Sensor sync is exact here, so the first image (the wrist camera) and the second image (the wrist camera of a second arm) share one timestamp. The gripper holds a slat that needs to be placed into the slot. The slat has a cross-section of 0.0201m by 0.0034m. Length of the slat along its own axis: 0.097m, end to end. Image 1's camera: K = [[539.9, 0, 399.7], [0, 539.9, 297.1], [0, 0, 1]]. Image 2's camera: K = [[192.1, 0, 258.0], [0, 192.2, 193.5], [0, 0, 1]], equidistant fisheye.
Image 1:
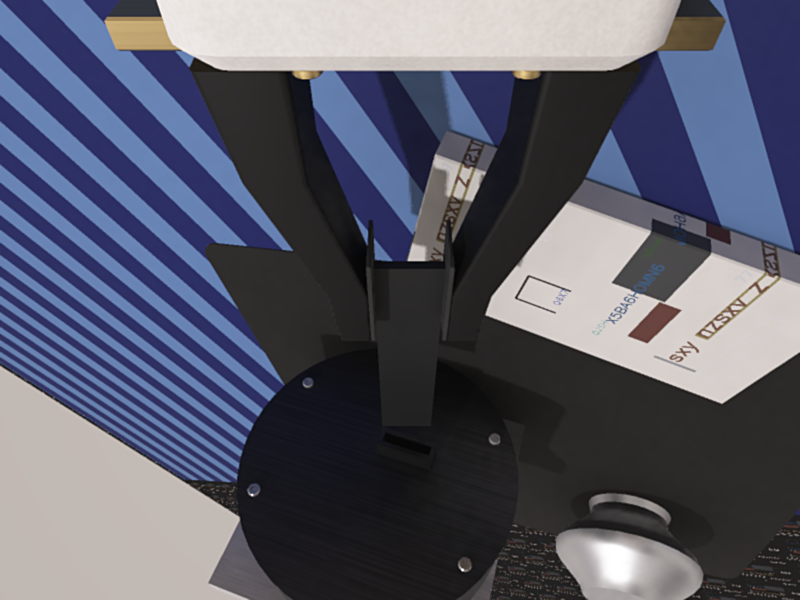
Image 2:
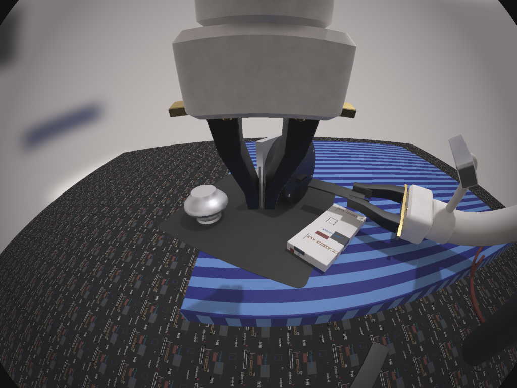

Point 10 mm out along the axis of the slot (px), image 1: (407, 433)
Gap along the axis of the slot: 11.3 mm
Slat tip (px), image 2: (310, 182)
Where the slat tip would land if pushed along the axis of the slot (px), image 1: (406, 434)
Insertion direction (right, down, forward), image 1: [0.00, 0.63, 0.77]
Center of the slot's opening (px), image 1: (407, 443)
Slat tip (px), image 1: (406, 422)
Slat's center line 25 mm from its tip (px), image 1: (407, 392)
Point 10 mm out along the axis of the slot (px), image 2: (309, 180)
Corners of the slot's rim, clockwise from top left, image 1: (385, 431), (431, 446), (429, 455), (382, 440)
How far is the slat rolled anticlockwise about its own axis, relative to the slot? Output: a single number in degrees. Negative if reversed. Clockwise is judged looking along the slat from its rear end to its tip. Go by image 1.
18
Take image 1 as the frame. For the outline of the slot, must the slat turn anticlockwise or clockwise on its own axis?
Clockwise
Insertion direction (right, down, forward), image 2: [-0.79, -0.27, 0.55]
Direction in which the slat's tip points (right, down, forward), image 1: [0.00, 0.63, 0.77]
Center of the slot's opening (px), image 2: (304, 179)
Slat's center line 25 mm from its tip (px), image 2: (323, 186)
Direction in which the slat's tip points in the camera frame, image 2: [-0.79, -0.27, 0.55]
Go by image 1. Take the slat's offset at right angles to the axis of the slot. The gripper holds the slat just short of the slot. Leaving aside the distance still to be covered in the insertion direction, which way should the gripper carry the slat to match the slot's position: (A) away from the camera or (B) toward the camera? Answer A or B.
B
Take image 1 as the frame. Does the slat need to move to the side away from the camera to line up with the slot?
No
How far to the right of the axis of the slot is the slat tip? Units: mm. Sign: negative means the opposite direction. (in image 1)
-0.4
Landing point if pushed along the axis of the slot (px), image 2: (304, 181)
